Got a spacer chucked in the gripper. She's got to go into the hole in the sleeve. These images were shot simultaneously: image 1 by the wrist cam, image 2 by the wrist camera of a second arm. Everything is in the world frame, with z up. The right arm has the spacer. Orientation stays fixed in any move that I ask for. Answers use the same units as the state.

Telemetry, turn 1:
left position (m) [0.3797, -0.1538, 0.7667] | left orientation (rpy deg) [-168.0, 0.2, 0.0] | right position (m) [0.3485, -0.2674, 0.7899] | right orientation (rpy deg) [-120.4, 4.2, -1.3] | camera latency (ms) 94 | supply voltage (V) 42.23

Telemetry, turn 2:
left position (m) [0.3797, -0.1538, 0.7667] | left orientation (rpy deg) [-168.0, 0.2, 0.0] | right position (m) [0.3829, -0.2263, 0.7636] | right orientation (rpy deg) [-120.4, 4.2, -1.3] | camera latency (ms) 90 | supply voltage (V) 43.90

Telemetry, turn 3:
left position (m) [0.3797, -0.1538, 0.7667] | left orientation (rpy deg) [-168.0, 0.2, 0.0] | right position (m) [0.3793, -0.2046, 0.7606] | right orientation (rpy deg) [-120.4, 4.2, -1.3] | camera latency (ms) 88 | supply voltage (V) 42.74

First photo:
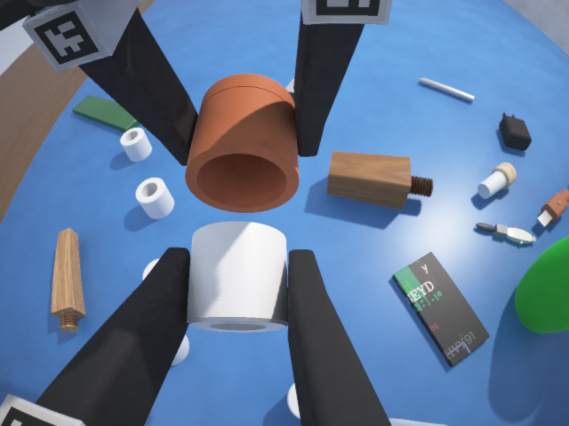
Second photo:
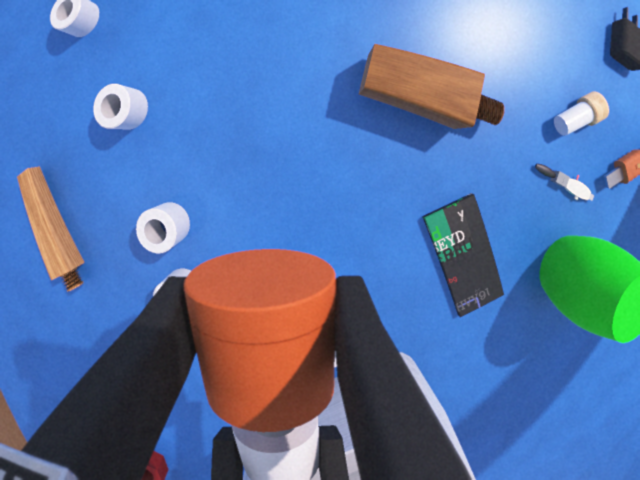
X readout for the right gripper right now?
0.3793
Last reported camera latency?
88 ms
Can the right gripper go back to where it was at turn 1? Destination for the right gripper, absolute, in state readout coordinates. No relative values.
[0.3485, -0.2674, 0.7899]
